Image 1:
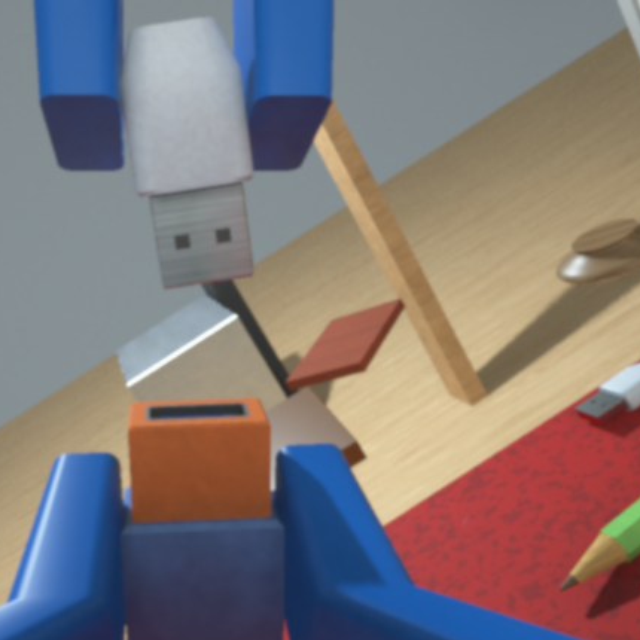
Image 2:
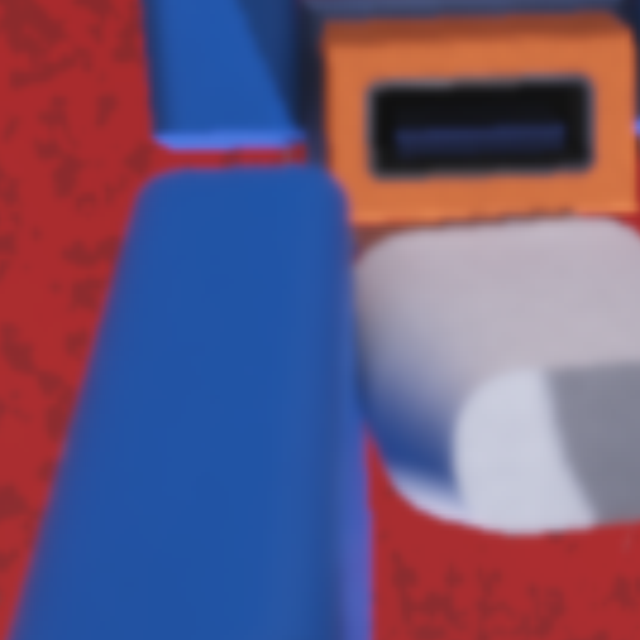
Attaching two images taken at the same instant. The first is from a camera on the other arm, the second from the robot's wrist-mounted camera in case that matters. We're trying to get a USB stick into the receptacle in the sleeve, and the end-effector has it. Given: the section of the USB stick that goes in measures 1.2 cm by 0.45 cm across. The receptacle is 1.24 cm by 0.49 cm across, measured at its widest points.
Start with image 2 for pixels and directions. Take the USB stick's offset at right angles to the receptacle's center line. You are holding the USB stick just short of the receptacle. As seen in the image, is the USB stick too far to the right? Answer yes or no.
No

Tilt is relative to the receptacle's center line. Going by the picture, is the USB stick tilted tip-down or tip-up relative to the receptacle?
tip-up

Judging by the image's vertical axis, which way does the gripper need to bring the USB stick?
Up

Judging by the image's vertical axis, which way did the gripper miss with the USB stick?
Down

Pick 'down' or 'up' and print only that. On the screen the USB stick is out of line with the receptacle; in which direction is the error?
down

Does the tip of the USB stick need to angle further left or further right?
Further right
